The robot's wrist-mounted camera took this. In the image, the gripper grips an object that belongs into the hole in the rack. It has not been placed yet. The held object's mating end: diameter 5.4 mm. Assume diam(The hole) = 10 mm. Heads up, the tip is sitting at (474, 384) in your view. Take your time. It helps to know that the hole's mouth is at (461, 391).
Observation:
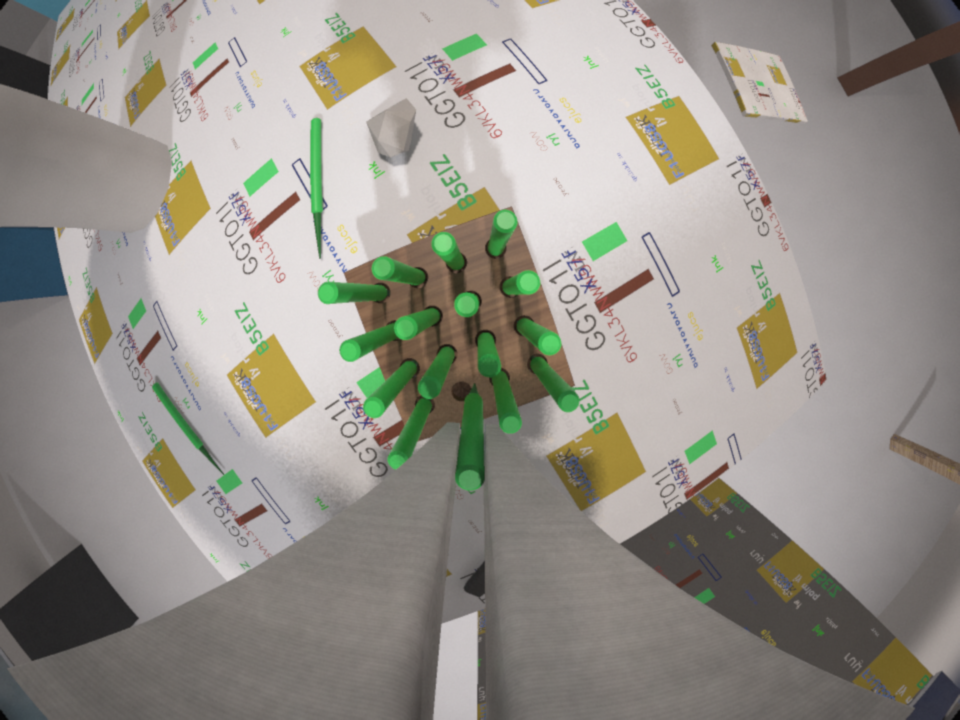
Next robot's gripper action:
Move the object 0.62 cm to the left and 0.44 cm toward the bottom of the picture. Then guide it straight in.
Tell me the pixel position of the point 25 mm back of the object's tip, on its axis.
(473, 399)
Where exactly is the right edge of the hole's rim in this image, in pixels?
(472, 391)
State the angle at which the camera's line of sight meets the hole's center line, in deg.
15
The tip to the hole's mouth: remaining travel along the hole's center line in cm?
0.29 cm
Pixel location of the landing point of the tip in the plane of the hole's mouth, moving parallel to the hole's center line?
(474, 382)
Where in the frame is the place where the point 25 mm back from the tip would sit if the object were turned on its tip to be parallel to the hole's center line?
(473, 398)
